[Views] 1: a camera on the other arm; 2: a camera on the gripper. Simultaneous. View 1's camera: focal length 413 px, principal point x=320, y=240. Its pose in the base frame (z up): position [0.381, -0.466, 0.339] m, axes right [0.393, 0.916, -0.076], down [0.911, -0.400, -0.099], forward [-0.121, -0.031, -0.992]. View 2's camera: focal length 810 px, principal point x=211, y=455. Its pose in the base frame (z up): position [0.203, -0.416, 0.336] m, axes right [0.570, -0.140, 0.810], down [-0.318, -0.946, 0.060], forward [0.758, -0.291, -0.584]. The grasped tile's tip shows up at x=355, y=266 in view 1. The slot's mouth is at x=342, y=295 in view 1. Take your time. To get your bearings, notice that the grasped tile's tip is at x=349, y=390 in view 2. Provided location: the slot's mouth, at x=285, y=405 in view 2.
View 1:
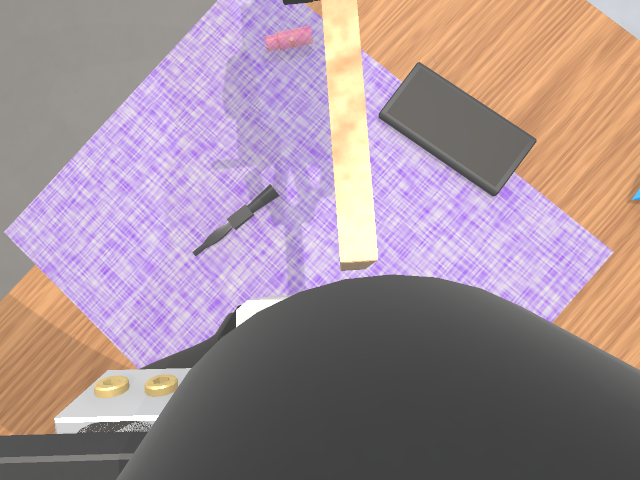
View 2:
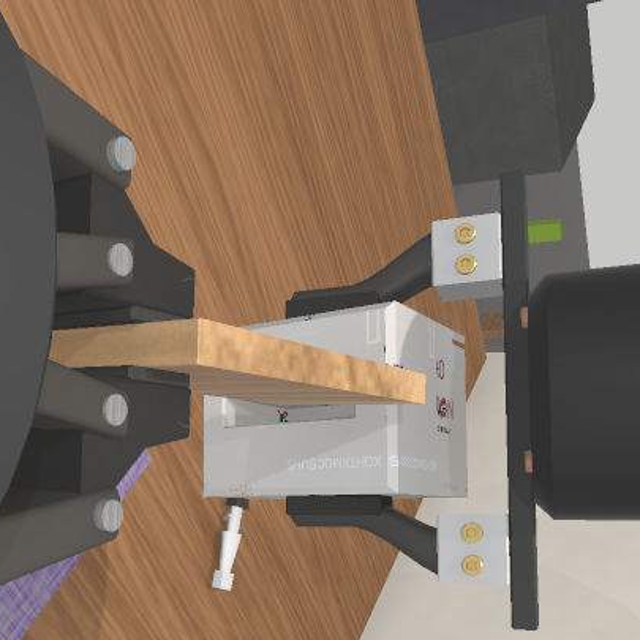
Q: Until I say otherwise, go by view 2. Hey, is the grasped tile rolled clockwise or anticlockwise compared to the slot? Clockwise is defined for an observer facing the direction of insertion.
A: clockwise
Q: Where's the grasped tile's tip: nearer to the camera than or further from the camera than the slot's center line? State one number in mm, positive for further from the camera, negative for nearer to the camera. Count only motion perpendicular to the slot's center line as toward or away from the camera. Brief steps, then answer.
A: View 2: leading end at x=349, y=390, slot at x=285, y=405
View 1: leading end at x=355, y=266, slot at x=342, y=295
Let g be the gap along the axis, d the offset away from view 2's camera, and s the offset downward in view 2
s ≈ -7.6 mm
In view 2 it looks -14.7 mm out along the axis: 0.53 g + 0.85 d + 0.03 s = -14.7
In view 1 it looks 6.4 mm out along the axis: 1.0 g + 0.02 d = 6.4
Solving: g = 6.8 mm, d = -21.3 mm
So: -21.3
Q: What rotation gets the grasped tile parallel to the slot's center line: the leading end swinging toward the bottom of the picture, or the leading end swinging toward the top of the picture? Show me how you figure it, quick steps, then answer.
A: Leading end at x=349, y=390
50 mm back along its center line: x=234, y=370
If it were straight, that would be at x=233, y=358
The difference has a component of 11.1 px toward the bottom of the picture
At about 5.1 px/mm, that's 11.1 / 5.1 = 2.2 mm
Its tail end leans asin(2.2 / 50) = 3° that way, so its leading end points toward the top of the picture
So: down
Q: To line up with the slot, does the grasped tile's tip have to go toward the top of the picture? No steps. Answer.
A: no
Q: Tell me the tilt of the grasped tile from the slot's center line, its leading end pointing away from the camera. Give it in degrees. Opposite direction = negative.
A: 1
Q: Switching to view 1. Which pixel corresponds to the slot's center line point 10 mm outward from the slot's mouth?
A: x=341, y=259
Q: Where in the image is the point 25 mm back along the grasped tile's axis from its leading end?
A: x=347, y=159
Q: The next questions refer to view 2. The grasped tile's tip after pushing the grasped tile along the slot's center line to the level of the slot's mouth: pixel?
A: x=361, y=393
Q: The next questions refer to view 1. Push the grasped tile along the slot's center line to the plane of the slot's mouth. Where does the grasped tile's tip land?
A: x=356, y=297
